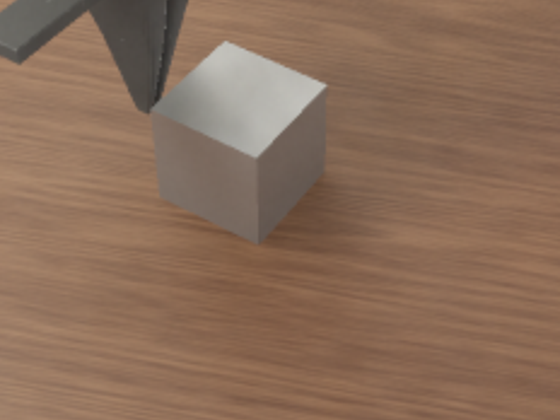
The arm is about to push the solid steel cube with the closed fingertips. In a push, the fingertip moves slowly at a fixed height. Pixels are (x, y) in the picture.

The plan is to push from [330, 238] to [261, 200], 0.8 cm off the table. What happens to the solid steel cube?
It slides, and turns clockwise by about 10° (seen from above).
